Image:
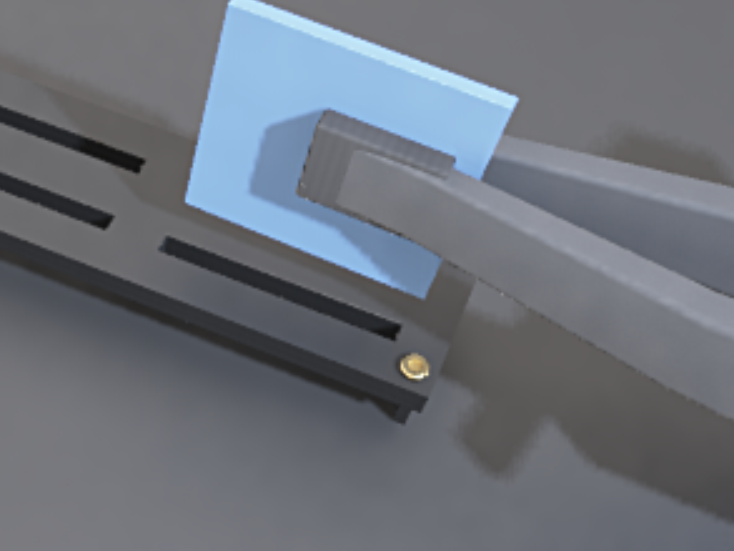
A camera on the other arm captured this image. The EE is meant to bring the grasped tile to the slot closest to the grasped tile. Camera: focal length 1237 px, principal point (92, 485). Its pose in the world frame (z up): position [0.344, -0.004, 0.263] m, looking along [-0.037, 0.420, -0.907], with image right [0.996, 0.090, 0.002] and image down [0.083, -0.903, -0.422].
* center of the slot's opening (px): (278, 286)
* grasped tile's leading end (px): (305, 245)
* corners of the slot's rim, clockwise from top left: (166, 234), (401, 324), (394, 340), (158, 249)
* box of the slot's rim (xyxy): [158, 234, 401, 340]
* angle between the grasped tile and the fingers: 90.0 degrees
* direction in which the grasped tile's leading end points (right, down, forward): [-0.10, 0.57, 0.82]
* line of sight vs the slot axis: 35.1 degrees
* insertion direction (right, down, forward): [0.00, 0.42, 0.91]
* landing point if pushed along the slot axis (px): (297, 274)
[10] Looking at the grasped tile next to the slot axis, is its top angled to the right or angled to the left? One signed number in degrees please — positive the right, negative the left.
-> +3.1
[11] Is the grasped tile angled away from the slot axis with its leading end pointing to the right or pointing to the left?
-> left
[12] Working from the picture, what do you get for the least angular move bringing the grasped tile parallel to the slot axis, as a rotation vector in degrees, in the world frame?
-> [10, -5, 0]
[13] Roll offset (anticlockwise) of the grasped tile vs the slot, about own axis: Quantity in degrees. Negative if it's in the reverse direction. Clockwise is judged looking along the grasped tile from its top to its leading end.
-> -0.9
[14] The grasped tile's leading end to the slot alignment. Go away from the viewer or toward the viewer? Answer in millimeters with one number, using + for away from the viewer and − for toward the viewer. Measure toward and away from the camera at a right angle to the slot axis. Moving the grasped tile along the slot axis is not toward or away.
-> -4.6
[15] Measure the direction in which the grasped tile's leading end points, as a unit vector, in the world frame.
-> [-0.09, -0.18, -0.98]
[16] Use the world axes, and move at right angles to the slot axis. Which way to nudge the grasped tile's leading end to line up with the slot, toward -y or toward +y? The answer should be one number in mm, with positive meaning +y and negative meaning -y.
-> -3.9
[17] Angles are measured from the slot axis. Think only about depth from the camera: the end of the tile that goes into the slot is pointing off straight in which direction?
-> Toward the camera
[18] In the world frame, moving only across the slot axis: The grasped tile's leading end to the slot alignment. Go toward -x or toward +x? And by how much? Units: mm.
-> 4.4 mm -x
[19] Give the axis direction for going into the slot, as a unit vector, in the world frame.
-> [0.00, 0.00, -1.00]
